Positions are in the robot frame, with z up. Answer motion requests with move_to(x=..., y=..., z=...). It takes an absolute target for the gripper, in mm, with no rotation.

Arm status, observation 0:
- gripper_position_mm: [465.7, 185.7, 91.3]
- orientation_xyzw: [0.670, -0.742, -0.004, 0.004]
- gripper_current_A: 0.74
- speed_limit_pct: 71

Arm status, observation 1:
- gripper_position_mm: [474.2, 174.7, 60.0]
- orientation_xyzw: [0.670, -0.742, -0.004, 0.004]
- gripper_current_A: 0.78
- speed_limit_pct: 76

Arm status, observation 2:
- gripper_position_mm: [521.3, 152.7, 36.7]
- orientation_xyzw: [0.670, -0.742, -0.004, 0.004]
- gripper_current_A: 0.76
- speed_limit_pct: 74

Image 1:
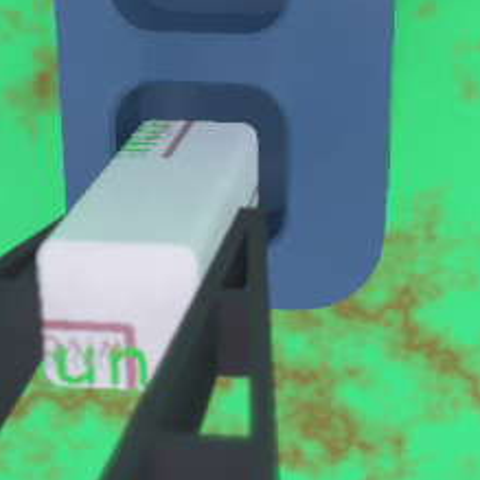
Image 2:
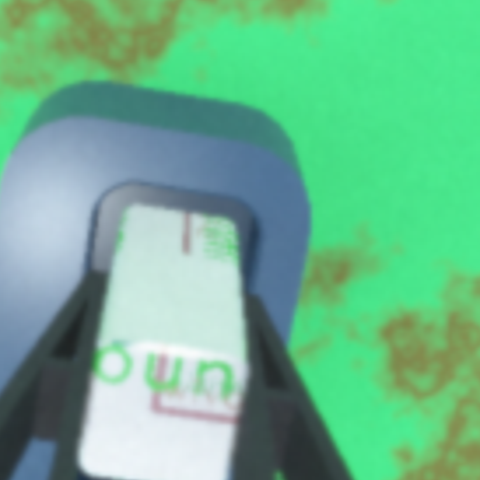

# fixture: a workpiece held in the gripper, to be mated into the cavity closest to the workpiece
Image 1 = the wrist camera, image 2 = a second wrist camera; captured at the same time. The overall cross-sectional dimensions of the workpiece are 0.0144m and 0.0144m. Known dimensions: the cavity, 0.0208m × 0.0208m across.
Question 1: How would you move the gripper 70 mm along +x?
move_to(x=591.3, y=152.7, z=36.7)
